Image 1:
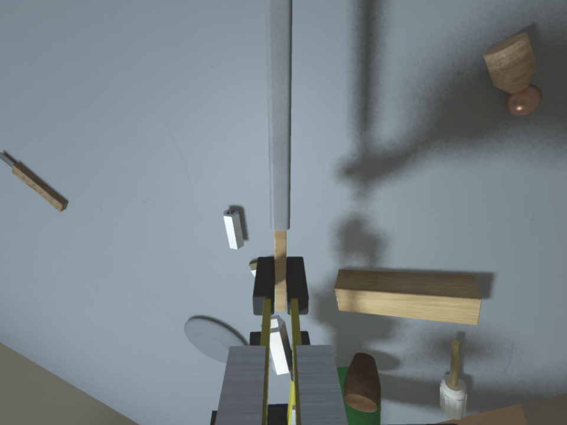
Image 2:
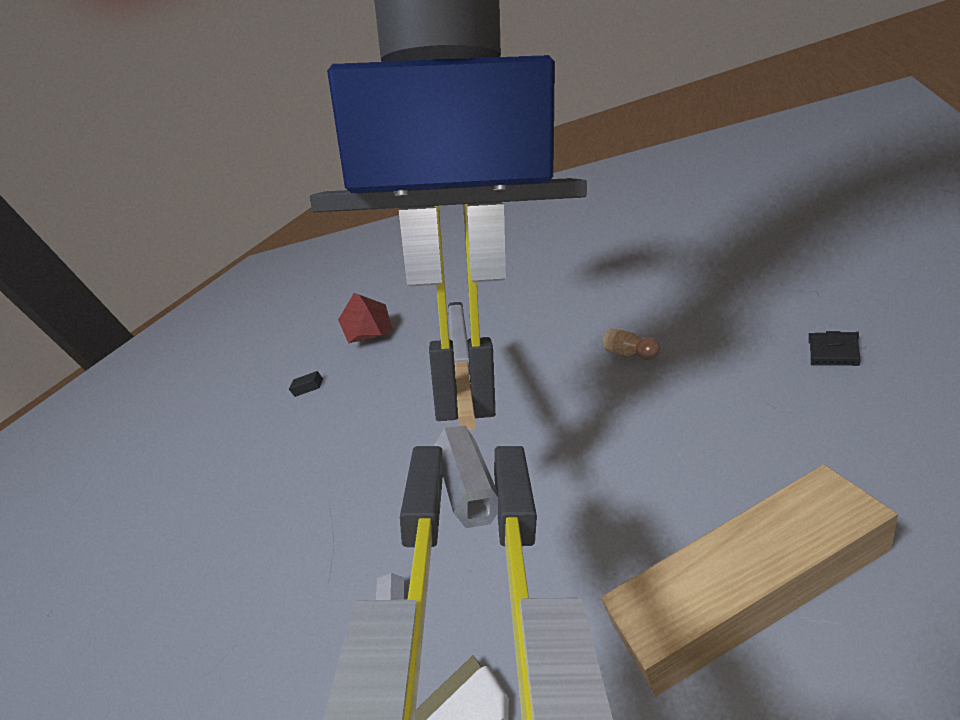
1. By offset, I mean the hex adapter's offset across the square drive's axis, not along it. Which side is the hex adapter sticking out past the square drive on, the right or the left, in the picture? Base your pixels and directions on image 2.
left
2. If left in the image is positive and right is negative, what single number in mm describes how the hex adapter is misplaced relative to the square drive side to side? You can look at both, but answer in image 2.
+5 mm
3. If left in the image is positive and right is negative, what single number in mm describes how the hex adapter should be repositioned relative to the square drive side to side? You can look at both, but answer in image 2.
-5 mm
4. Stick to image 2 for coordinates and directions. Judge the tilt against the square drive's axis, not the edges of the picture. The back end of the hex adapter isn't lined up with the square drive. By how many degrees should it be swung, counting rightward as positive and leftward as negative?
-9.3°
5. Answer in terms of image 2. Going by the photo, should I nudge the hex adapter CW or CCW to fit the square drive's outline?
Nudge it 3.3° CCW.
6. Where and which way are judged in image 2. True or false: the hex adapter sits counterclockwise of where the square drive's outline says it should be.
False.
